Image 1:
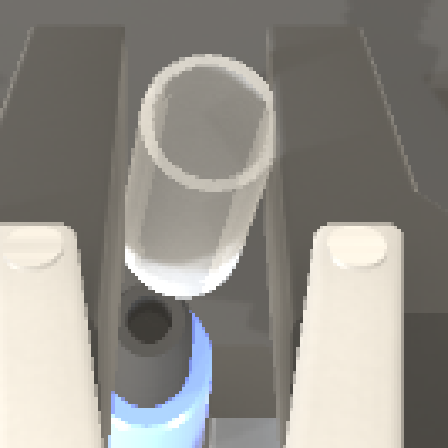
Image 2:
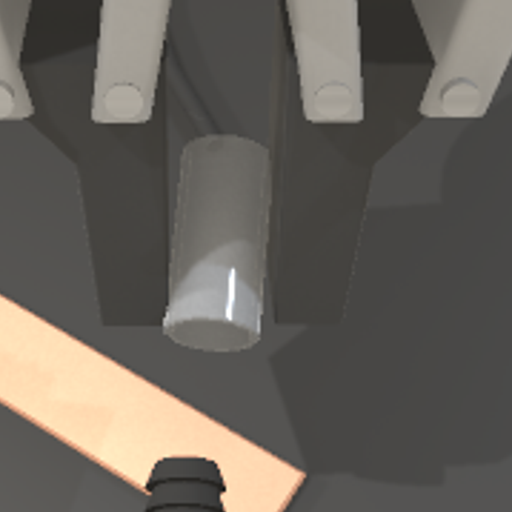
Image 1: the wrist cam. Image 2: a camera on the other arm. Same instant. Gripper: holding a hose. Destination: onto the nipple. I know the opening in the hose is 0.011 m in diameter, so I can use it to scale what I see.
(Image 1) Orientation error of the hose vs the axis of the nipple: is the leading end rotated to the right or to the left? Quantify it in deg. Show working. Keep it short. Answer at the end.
Leading end at [180, 233]
20 mm back along its center line: [202, 155]
If it were straight, that would be at [187, 145]
The difference has a component of 15.0 px to the right
At about 10.36 px/mm, that's 15.0 / 10.36 = 1.4 mm
Its tail end leans asin(1.4 / 20) = 4° that way, so its leading end points to the left
So: 4° left

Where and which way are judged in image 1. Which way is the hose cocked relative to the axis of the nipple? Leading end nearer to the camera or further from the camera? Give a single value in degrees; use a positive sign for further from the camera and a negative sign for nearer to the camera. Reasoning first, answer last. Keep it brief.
If it were straight, the hose would be seen about 23° from end-on
It's seen about 21° from end-on
Its tail end leans 23 - 21 = 2° nearer to the camera, so its leading end points further from the camera
So: 2

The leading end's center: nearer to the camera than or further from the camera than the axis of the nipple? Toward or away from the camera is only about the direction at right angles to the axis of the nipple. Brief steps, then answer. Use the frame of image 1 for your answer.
Image 1: leading end at [180, 233], nipple at [149, 319]
Image 2: leading end at [211, 335], nipple at [186, 465]
Let g be the gap along the axis, d the offset away from image 1's camera, and s the offset to the right in image 1
s ≈ 2.9 mm
In image 1 it looks 8.2 mm out along the axis: 0.34 g + 0.94 d - 0.02 s = 8.2
In image 2 it looks 17.7 mm out along the axis: 0.96 g - 0.28 d + 0.01 s = 17.7
Solving: g = 19.0 mm, d = 1.9 mm
So: Further
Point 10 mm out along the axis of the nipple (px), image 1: [150, 284]
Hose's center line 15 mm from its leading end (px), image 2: [220, 236]
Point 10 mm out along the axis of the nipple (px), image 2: [188, 392]
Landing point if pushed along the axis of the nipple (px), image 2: [209, 469]
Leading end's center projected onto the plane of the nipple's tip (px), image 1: [175, 303]
